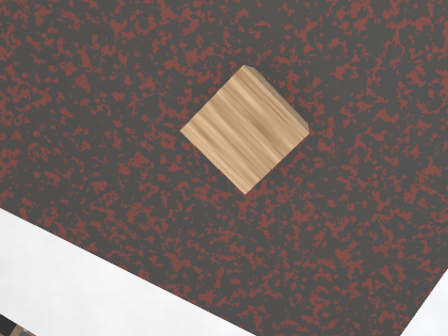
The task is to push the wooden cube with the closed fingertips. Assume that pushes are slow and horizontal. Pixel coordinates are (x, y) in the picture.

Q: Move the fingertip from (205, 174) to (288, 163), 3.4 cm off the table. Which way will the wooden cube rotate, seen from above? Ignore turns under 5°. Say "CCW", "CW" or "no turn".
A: CCW
